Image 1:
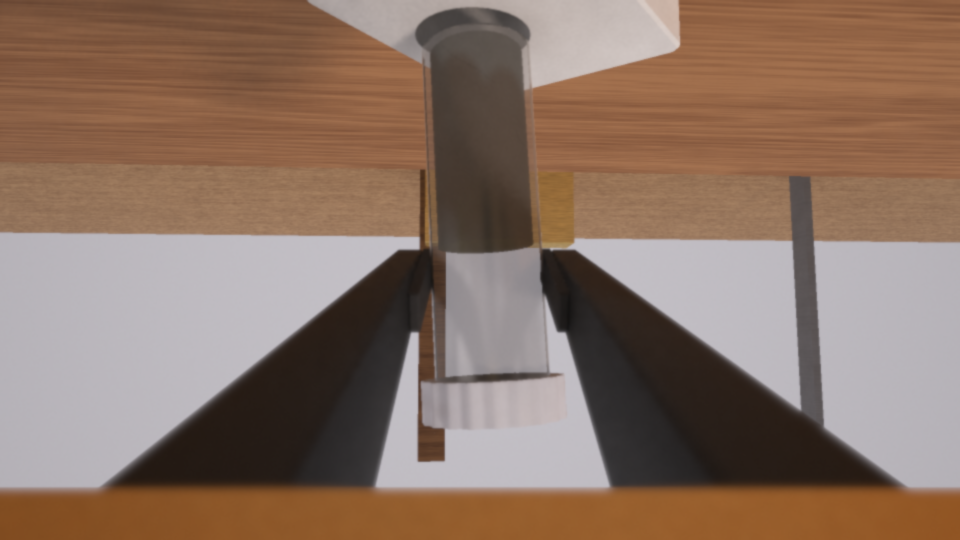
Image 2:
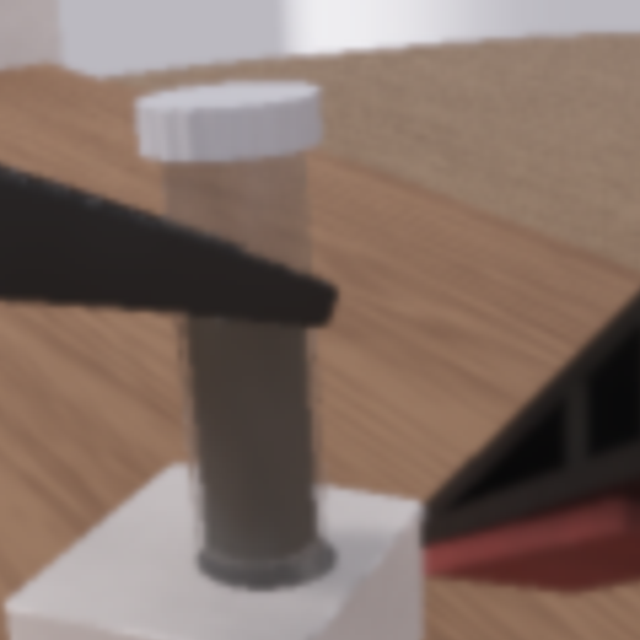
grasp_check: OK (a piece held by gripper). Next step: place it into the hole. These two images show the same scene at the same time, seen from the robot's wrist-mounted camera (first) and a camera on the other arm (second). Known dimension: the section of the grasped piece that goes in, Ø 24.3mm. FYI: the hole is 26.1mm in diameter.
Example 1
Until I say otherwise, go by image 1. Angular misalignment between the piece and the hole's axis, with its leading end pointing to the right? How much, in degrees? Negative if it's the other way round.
-3

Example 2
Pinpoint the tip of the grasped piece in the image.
(475, 47)

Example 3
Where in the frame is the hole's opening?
(472, 36)

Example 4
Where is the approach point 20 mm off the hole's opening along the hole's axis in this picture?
(472, 122)

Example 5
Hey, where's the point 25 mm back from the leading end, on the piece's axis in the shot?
(481, 155)

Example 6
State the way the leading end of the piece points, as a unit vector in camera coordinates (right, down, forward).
[-0.05, -0.99, 0.11]

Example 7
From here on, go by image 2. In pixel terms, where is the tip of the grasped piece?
(261, 544)

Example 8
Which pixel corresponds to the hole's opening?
(266, 557)

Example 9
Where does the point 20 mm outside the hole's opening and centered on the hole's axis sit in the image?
(263, 457)

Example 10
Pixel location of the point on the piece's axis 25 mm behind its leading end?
(252, 415)

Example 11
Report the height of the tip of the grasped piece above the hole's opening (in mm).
2.7

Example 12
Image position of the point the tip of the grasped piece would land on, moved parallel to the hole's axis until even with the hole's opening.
(262, 557)

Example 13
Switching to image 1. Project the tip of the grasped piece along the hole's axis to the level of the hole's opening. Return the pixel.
(475, 35)
